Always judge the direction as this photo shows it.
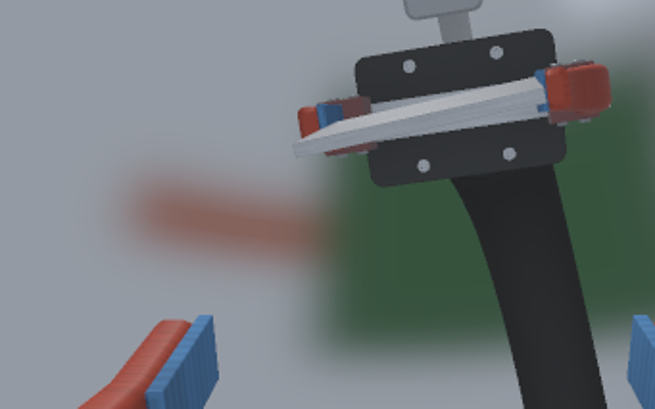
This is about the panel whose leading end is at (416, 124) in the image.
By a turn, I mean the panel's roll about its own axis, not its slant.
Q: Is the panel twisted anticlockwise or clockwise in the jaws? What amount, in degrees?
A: Anticlockwise, 4°
